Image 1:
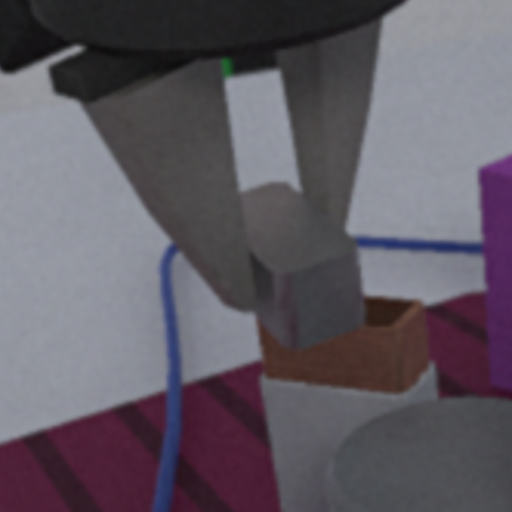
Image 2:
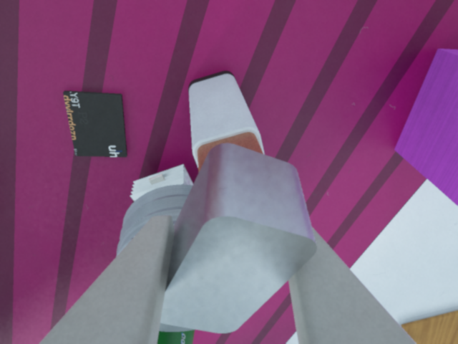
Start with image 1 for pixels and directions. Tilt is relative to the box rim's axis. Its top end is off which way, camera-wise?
Toward the camera.
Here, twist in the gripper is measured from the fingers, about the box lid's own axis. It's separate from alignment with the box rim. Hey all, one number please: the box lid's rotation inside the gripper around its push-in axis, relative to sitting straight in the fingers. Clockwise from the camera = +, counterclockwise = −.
23°
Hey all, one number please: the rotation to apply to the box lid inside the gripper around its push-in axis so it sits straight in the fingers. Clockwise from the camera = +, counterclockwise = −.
-23°
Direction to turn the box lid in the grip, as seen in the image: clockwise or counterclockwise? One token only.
counterclockwise
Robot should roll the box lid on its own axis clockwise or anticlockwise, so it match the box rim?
anticlockwise
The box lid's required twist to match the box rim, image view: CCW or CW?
CCW
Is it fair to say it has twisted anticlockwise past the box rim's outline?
No
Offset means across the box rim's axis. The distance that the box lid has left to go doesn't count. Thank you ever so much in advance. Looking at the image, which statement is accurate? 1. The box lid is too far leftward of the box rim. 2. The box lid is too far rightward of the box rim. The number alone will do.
1
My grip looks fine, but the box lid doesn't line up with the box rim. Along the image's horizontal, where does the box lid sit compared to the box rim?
To the left of it.
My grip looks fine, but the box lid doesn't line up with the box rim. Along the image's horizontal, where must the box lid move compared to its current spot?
To the right of it.
